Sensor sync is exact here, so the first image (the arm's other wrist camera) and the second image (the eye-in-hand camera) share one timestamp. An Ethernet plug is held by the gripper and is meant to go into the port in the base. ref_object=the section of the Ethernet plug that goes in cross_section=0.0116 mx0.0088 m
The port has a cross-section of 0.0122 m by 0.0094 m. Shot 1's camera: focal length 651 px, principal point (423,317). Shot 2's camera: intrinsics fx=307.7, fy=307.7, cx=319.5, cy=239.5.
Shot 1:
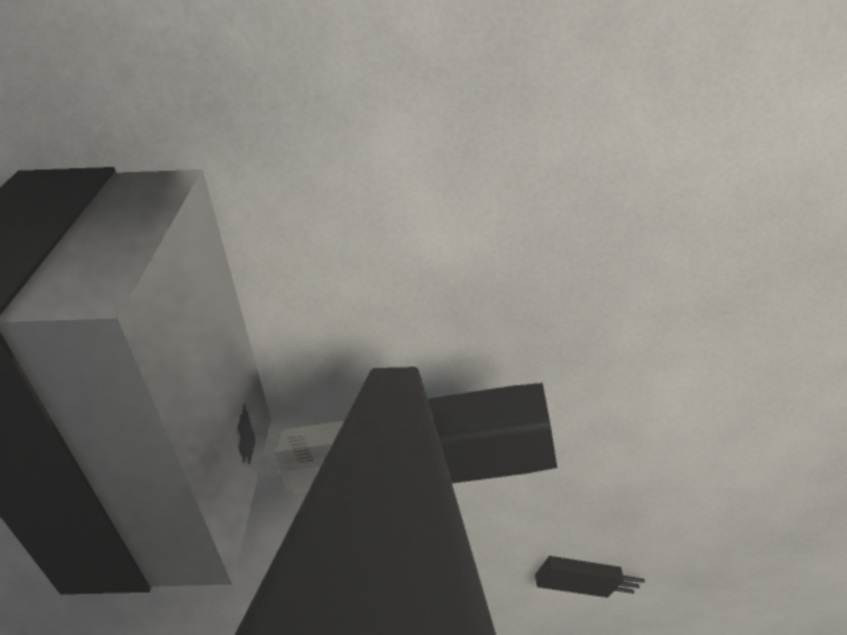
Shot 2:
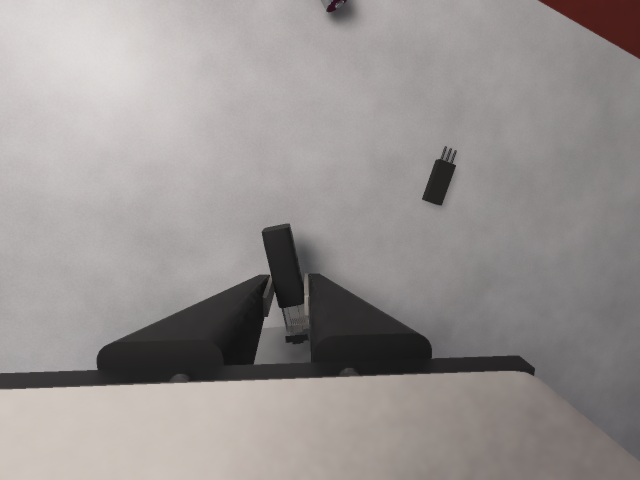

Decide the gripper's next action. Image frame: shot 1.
Tilt the Ethernet plug's rear end 6 deg toward the bottom of the picture and 9 deg away from the viewer, pivoting on its tip. Turn it 8 deg anticlockwise, as seen from its rear end. Move the Ethernet plug 6.0 mm toward the top of the picture and 5.0 mm away from the viewer. Then slide it straight in.
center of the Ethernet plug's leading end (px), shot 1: (287,461)
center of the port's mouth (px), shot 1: (246,434)
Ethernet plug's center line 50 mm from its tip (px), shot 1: (529,427)
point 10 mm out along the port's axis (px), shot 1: (292,432)
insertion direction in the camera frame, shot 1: [-1.00, 0.03, 0.02]
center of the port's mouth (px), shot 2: (297,338)
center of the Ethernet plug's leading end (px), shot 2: (298,327)
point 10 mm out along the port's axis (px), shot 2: (296,321)
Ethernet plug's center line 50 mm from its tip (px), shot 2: (277,235)
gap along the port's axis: 10.0 mm
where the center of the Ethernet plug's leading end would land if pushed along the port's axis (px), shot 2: (298,345)
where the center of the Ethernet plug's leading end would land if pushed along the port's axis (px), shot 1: (239,463)
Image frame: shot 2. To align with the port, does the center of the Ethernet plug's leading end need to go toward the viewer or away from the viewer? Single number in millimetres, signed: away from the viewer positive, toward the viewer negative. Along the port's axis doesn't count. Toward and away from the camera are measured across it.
+7.8
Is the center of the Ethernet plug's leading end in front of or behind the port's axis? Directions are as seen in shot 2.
in front
